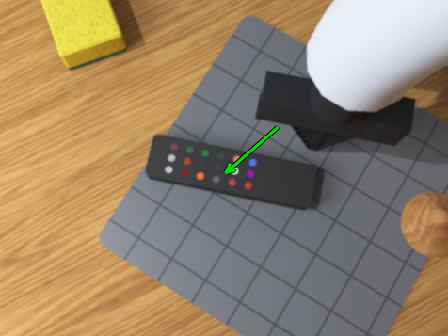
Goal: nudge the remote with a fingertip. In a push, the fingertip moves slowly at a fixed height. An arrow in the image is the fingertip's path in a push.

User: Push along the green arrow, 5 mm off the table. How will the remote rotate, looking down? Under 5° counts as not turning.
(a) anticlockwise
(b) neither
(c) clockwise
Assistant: b
